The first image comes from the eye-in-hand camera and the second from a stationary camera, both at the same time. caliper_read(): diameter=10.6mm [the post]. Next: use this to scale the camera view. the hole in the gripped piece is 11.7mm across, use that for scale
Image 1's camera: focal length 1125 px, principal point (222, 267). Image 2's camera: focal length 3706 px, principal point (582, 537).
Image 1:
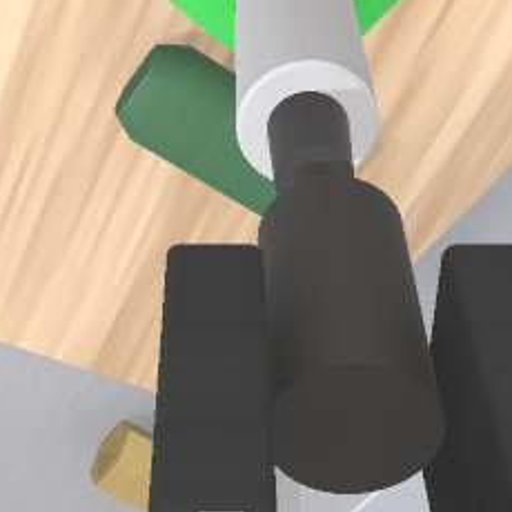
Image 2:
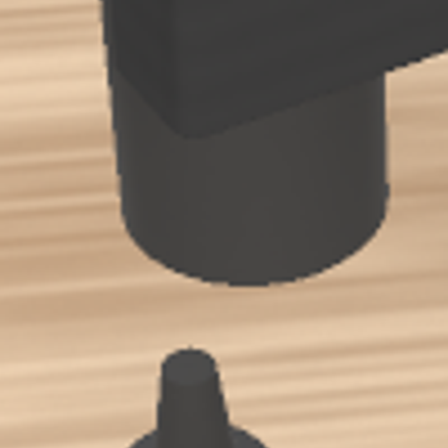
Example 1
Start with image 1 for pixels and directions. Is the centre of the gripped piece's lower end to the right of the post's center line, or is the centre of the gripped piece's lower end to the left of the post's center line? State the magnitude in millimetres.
right, 1 mm
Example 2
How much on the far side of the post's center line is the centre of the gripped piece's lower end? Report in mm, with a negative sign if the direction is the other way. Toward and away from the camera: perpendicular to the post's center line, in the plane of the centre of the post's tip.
-5
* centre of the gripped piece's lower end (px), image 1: (330, 235)
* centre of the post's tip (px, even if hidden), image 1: (319, 219)
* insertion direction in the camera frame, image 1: [0.00, -0.58, 0.81]
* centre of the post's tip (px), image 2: (188, 366)
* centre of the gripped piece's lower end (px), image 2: (255, 203)
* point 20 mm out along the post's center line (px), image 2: (169, 88)
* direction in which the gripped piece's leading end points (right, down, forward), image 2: [-0.01, 0.71, 0.70]
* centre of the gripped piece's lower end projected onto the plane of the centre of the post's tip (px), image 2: (262, 340)
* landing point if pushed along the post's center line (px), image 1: (323, 184)
